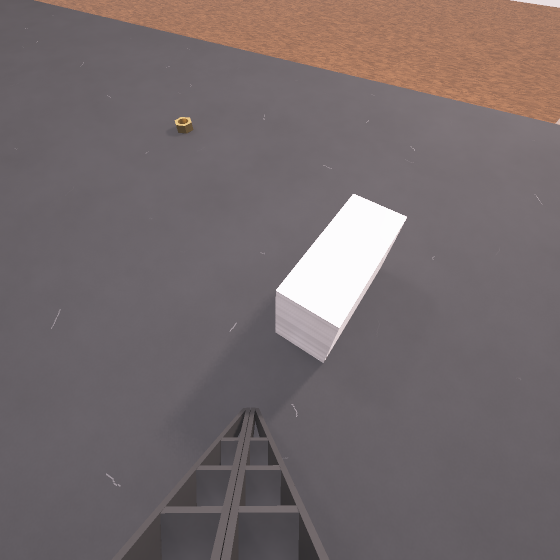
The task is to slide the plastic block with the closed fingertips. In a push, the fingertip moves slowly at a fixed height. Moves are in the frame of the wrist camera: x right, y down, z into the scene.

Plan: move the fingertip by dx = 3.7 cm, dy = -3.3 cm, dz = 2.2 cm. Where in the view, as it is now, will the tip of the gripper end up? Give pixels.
(331, 326)

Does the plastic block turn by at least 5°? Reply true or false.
true

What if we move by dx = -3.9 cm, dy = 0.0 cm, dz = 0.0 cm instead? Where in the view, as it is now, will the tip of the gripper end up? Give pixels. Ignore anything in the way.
(156, 413)

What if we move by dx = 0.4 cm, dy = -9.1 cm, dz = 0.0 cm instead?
(261, 192)
